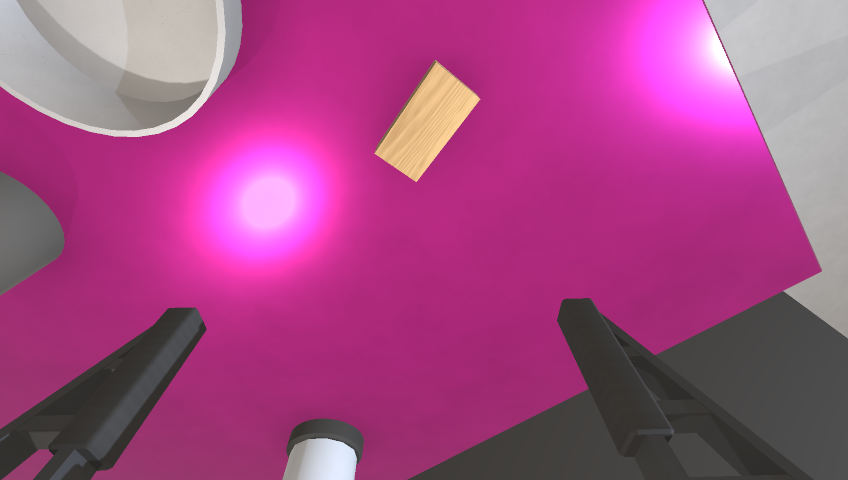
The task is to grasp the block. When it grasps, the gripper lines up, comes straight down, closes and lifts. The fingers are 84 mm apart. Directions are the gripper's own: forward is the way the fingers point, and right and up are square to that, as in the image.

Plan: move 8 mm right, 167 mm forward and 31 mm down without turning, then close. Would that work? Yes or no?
No

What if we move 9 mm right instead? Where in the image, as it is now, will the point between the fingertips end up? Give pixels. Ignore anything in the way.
[419, 312]

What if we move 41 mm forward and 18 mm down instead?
[395, 270]

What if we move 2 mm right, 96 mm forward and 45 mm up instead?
[397, 63]

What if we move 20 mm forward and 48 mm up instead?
[371, 80]
